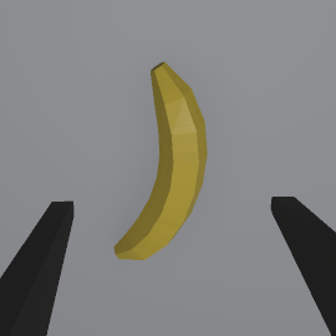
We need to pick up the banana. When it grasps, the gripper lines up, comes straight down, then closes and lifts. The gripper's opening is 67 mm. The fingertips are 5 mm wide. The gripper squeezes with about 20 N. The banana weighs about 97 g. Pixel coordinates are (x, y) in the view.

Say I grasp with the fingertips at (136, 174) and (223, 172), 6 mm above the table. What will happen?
It's held firmly, and lifts cleanly.
